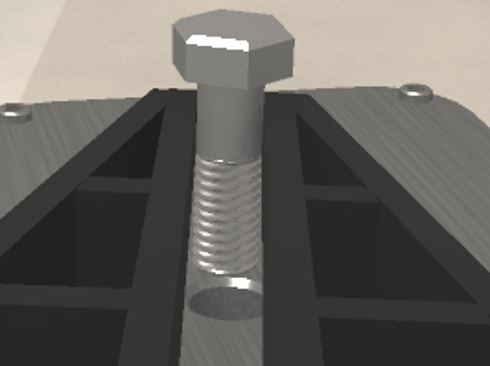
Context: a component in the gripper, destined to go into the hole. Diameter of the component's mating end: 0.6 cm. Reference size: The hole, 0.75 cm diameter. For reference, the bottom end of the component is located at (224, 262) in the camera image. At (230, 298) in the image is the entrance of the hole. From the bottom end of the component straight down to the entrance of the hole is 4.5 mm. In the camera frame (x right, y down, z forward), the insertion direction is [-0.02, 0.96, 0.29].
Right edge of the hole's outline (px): (271, 300)
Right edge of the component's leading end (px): (257, 264)
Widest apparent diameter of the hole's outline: 82 px
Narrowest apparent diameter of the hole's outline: 37 px
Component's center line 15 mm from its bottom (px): (230, 104)
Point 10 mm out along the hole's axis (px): (234, 196)
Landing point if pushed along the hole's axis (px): (223, 308)
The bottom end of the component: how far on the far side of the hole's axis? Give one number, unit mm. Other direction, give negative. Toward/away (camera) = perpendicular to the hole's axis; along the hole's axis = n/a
-2.2
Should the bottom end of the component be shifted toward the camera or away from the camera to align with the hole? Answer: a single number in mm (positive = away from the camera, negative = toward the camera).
2.2
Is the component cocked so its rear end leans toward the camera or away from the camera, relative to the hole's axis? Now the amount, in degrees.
0°
